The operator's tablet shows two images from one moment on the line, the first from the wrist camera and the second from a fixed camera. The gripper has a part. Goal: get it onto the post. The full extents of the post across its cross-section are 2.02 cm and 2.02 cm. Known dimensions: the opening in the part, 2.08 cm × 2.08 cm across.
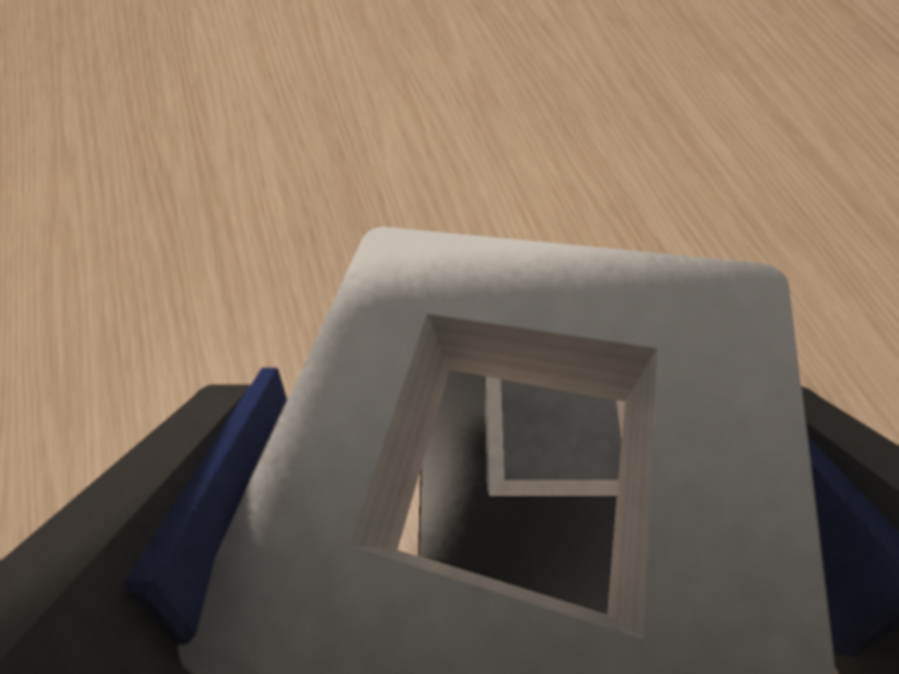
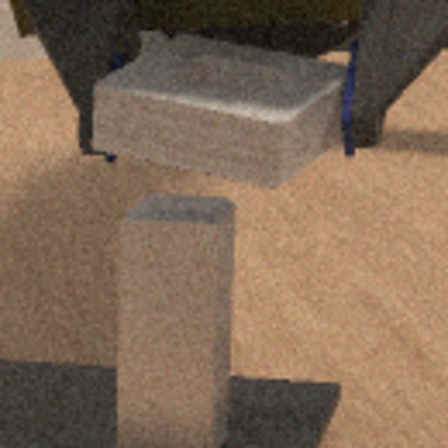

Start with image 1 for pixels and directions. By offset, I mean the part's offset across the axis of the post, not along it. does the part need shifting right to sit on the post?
yes
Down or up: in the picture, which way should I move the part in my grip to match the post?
up
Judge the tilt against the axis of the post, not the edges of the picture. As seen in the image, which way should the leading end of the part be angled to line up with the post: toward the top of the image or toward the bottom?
top
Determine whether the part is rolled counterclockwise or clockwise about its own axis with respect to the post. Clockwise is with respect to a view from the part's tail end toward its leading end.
clockwise
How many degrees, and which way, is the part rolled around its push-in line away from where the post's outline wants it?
14° clockwise.
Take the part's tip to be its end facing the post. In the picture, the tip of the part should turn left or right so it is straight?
left
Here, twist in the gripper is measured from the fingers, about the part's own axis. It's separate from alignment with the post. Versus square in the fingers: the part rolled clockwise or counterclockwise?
clockwise
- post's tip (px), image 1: [560, 419]
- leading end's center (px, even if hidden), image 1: [516, 472]
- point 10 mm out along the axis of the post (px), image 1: [574, 408]
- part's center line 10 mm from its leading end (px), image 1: [513, 451]
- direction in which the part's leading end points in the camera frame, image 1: [0.15, 0.48, 0.87]
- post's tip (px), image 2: [179, 202]
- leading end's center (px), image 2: [223, 139]
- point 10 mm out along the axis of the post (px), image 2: [180, 154]
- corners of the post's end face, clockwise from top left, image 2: [132, 207], [149, 193], [225, 196], [211, 211]
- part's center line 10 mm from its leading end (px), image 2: [227, 92]
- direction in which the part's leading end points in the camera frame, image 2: [-0.01, 0.86, 0.51]
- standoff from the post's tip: 12.1 mm
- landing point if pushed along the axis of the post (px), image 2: [221, 197]
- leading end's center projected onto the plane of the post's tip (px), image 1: [509, 473]
